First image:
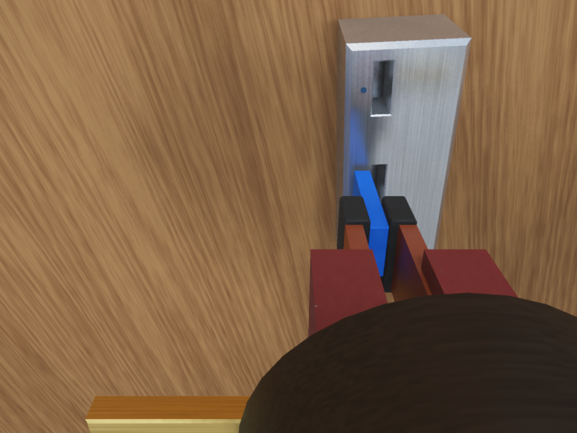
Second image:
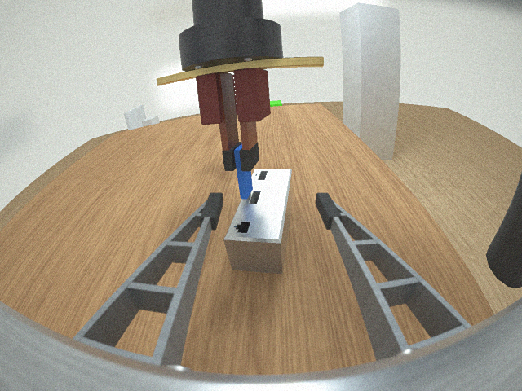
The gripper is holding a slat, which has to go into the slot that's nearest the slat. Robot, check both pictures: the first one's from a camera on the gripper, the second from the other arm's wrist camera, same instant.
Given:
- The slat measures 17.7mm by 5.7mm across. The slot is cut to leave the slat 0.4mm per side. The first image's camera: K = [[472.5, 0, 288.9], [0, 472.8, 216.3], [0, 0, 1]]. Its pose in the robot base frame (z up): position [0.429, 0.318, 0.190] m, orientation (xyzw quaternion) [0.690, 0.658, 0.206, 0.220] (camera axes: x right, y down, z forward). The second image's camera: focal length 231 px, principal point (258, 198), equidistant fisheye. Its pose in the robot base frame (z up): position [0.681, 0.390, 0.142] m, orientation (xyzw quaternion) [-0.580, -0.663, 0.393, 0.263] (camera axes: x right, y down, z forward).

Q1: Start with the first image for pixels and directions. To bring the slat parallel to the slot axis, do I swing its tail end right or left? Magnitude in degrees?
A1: 1° left
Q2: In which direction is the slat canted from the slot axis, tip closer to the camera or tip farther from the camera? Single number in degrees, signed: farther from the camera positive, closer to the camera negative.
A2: 5
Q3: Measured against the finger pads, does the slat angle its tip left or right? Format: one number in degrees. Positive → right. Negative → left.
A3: 1
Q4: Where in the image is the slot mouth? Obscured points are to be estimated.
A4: (376, 186)
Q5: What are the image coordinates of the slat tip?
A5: (360, 192)
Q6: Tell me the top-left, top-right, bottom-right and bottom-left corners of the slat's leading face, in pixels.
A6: (354, 170), (369, 170), (365, 212), (351, 212)
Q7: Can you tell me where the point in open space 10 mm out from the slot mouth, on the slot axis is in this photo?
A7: (380, 200)
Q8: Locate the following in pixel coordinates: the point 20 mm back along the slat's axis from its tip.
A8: (367, 218)
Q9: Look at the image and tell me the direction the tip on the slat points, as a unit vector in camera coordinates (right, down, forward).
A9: [0.01, -0.49, 0.87]
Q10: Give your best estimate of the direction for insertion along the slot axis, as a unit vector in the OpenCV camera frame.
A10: [0.00, -0.57, 0.82]
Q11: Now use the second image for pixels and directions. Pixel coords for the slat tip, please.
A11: (246, 194)
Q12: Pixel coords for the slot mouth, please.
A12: (254, 197)
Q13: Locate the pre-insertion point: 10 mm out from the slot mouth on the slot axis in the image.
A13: (253, 187)
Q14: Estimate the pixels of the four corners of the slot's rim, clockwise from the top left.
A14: (253, 191), (260, 191), (256, 203), (248, 203)
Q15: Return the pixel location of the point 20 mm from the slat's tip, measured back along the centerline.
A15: (244, 172)
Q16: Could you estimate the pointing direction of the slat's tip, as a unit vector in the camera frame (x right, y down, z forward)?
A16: [0.09, 0.88, 0.47]
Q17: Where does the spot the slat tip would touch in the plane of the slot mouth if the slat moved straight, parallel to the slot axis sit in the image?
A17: (247, 197)
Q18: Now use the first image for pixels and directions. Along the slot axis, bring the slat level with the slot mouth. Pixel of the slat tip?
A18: (359, 187)
